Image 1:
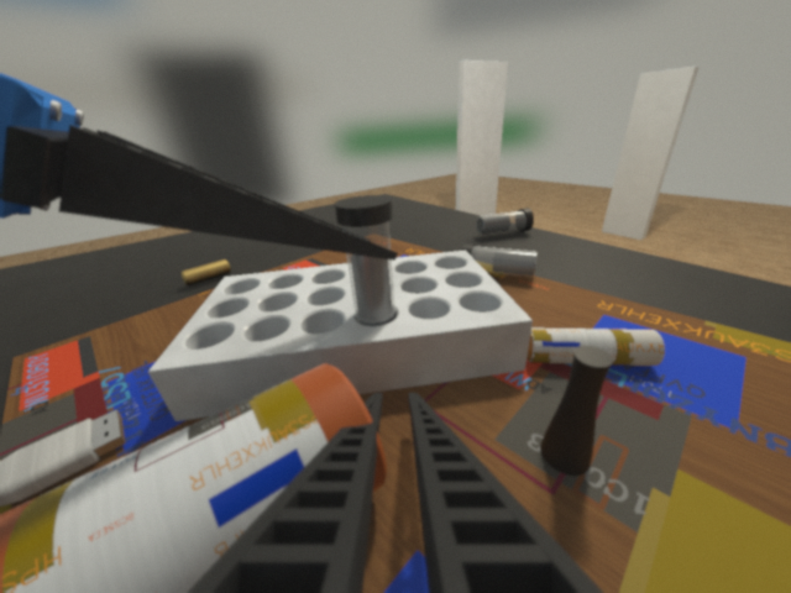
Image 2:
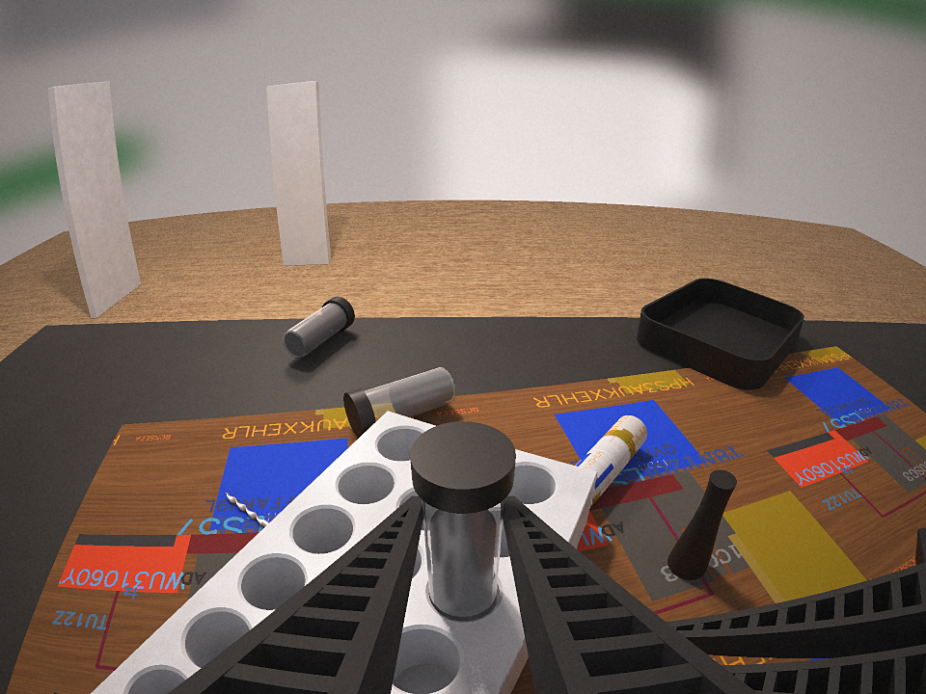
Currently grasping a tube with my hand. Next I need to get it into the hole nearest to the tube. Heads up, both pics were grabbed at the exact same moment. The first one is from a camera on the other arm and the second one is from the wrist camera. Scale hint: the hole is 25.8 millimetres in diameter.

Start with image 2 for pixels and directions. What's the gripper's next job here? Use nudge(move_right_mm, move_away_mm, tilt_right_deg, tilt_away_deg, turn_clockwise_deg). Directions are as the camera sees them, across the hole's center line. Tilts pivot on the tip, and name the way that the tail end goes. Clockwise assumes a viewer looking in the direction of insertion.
nudge(0.5, 0.3, 0, 0, 0)
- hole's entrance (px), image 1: [376, 313]
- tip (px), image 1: [375, 313]
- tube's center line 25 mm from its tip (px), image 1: [371, 275]
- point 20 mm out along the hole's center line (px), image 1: [373, 284]
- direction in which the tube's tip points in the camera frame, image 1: [0.07, 0.88, 0.47]
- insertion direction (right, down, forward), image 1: [0.07, 0.88, 0.47]
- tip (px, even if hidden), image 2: [463, 590]
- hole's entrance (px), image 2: [464, 590]
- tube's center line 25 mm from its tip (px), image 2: [463, 548]
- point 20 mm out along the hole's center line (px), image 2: [464, 557]
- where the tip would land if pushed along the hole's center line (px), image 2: [463, 590]
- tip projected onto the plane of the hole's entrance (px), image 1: [375, 313]
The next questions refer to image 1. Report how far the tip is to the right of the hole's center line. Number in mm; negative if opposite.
0
